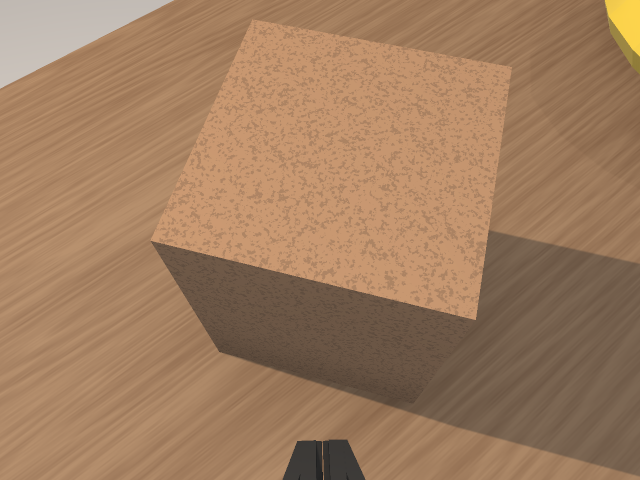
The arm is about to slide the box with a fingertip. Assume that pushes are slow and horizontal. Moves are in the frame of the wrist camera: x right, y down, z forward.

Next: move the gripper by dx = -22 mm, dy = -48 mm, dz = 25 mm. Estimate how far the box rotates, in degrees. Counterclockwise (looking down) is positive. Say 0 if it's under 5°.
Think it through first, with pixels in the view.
The push goes from (322, 451) to (242, 240).
In the view, it goes mostly up.
The center of mass is at (341, 232). Projected to the push's height, it's at (343, 203).
The push's line passes left of the center of mass.
Pushing up, left of the center of mass, turns it clockwise.
Answer: -23

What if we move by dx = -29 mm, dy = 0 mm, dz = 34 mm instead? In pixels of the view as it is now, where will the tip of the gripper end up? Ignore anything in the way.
(222, 405)

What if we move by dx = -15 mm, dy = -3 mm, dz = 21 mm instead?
(267, 410)
